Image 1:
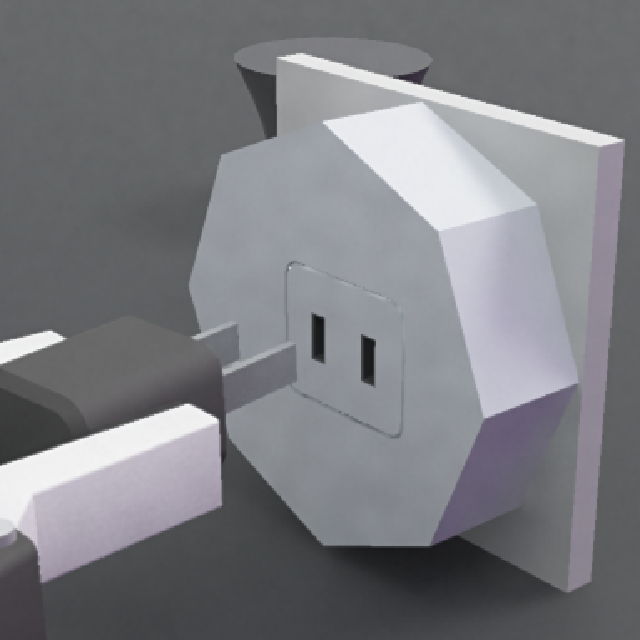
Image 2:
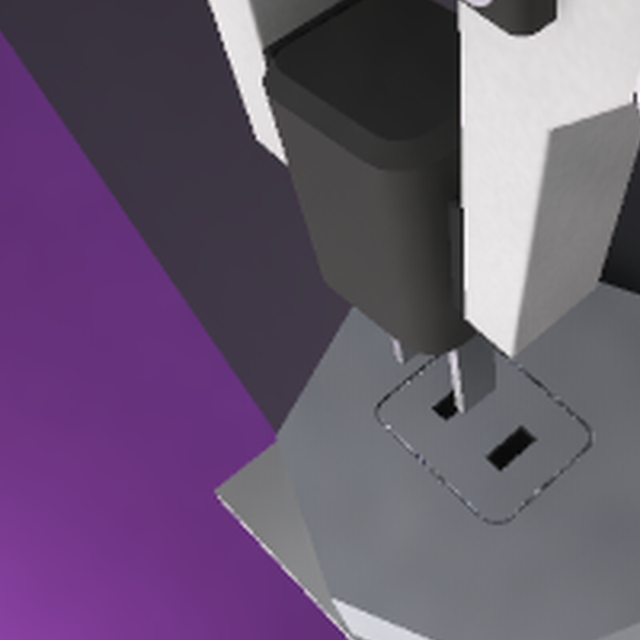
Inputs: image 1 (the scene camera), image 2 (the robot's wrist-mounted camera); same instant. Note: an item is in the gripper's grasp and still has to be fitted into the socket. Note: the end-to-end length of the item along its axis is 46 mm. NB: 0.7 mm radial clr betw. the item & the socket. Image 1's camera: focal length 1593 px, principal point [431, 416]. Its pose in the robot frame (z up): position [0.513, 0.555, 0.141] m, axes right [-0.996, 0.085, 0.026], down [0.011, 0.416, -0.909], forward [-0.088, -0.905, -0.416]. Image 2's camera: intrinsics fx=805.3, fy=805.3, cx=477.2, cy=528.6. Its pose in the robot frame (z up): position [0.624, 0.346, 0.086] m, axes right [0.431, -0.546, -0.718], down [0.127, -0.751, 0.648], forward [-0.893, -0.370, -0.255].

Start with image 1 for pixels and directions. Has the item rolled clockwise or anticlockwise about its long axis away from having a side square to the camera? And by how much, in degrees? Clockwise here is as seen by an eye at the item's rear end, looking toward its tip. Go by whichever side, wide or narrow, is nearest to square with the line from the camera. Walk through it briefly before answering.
Across its tip, its midline runs from [264, 331] to [266, 368]
Square to the camera, that would run from [257, 331] to [273, 368]
So it's rolled about 31° clockwise
Answer: 31° clockwise
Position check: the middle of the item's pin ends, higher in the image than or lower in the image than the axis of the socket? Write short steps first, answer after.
Tip at [265, 349], socket at [342, 349]
Gap along the axis ≈ 17.9 mm
Pushed straight in, it lands at [351, 323]
Its miss has a component of 22.2 px toward the top of the picture
Scale that way ≈ 6.06 px/mm
Offset = 22.2 / 6.06 = 3.7 mm
Answer: Higher
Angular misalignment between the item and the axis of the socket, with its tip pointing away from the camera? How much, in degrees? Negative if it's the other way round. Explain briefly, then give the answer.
If it were straight, the item would be seen about 56° from end-on
It's seen about 50° from end-on
Its rear end leans 56 - 50 = 6° nearer to the camera, so its tip points further from the camera
Answer: 6
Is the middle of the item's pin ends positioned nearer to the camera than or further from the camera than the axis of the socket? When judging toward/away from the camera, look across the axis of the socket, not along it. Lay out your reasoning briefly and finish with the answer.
Image 1: tip at [265, 349], socket at [342, 349]
Image 2: tip at [446, 374], socket at [483, 423]
Let g be the gap along the axis, d the offset away from image 1's camera, and s the offset downward in image 1
s ≈ -3.7 mm
In image 1 it looks 11.5 mm out along the axis: 0.8 g + 0.6 d + 0.01 s = 11.5
In image 2 it looks -5.4 mm across the axis (right is positive): 0.95 d + 0.3 s = -5.4
Solving: g = 17.8 mm, d = -4.5 mm
Answer: Nearer
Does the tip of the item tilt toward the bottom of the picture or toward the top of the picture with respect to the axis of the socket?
Up
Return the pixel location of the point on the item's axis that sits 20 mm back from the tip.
[170, 391]
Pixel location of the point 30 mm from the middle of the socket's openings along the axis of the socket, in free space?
[195, 396]
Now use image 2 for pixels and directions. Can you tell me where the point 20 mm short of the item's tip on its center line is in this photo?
[430, 269]
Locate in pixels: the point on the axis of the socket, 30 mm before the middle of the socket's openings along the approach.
[484, 310]
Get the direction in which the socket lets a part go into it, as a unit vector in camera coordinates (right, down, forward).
[0.00, 0.37, 0.93]
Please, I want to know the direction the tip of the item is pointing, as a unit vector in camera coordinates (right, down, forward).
[0.06, 0.47, 0.88]
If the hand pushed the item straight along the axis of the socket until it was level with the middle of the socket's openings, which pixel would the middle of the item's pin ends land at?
[450, 434]
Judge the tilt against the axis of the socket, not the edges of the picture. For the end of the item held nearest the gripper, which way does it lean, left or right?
left
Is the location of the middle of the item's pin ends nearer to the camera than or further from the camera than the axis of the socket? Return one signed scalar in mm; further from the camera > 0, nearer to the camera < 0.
-1.9
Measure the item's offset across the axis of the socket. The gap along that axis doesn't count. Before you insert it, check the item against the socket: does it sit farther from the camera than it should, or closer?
Closer
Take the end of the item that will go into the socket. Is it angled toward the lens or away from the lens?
Toward the lens
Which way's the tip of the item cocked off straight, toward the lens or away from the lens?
Toward
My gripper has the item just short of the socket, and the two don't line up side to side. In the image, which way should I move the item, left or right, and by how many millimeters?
Right, 5.5 mm
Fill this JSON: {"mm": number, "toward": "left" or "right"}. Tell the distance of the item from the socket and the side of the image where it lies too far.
{"mm": 5.5, "toward": "left"}
